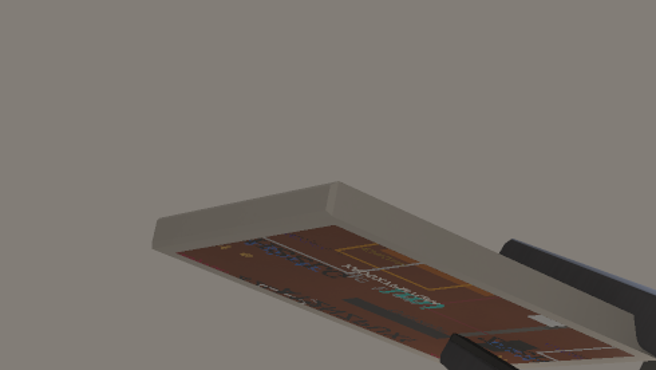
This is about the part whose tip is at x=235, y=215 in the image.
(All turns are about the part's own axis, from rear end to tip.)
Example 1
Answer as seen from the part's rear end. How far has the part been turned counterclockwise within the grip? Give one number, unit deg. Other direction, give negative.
-31
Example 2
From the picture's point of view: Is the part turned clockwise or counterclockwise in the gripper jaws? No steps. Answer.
Counterclockwise
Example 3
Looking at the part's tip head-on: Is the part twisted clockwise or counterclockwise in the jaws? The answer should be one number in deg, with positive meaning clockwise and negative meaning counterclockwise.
-31
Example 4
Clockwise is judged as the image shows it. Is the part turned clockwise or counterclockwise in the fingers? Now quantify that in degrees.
31° counterclockwise
